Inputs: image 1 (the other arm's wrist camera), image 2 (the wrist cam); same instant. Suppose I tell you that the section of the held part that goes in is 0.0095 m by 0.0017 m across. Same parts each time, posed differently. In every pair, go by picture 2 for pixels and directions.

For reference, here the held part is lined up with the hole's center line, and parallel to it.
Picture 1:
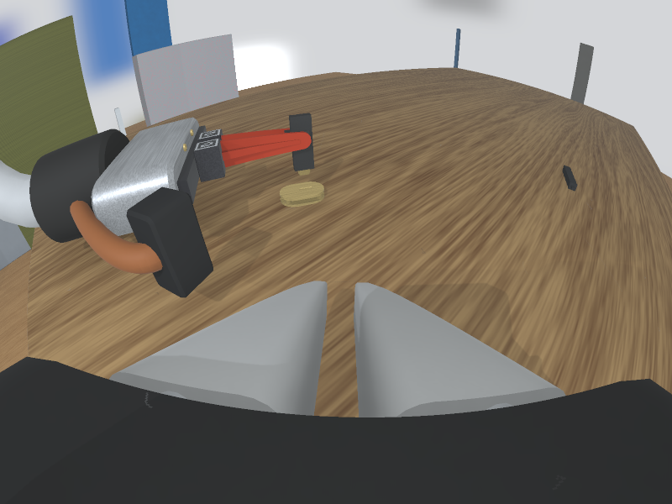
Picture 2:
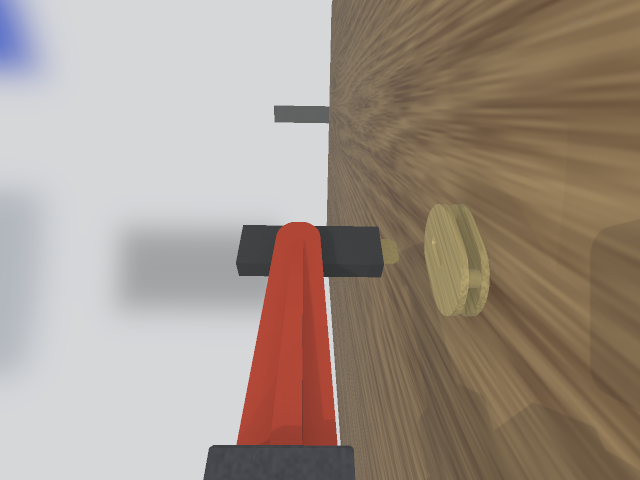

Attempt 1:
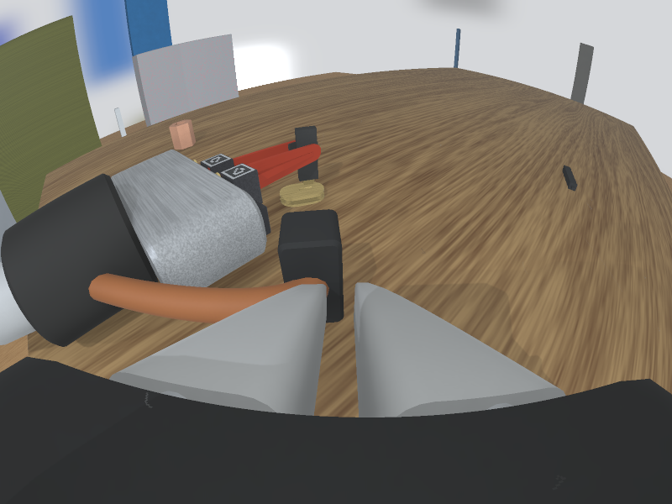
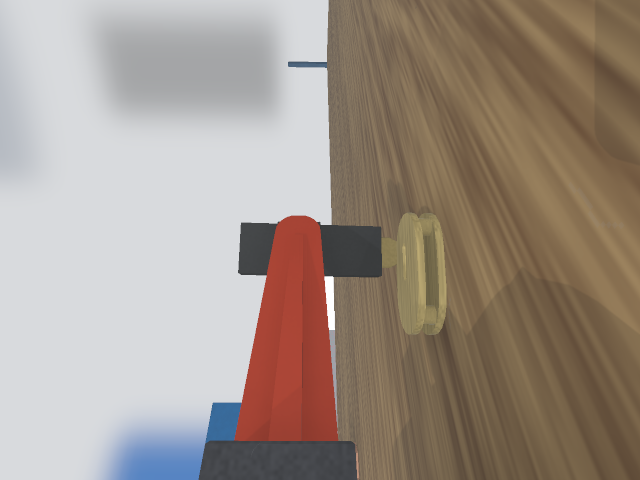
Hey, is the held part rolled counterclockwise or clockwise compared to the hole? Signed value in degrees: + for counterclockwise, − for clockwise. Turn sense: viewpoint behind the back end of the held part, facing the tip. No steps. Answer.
-1
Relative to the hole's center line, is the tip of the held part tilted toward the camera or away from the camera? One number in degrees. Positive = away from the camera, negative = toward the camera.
3
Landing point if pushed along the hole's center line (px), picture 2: (401, 252)
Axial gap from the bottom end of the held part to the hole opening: 1.6 mm

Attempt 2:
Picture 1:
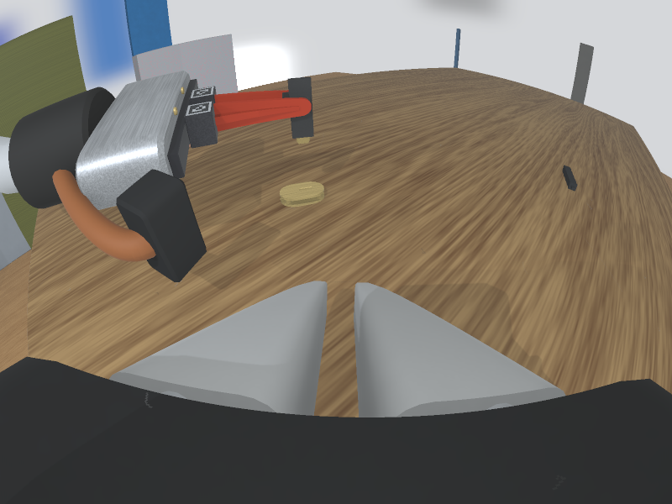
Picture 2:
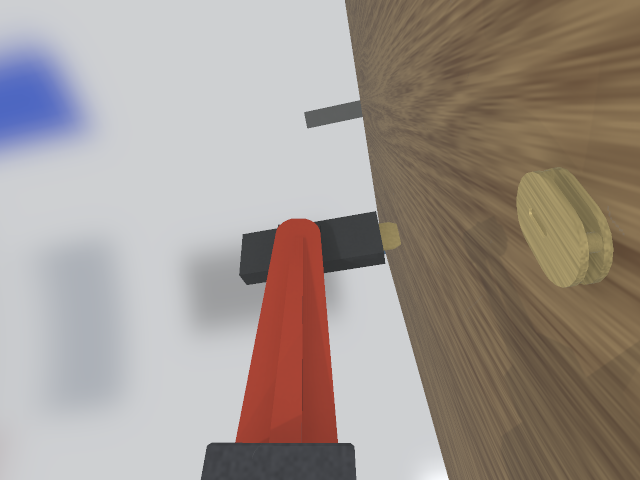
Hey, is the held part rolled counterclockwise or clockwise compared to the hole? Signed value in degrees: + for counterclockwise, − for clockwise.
-5
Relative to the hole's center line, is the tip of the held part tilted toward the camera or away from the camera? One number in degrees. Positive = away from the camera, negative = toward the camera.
0
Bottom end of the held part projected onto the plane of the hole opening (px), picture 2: (540, 210)
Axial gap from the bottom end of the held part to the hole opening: 39.0 mm
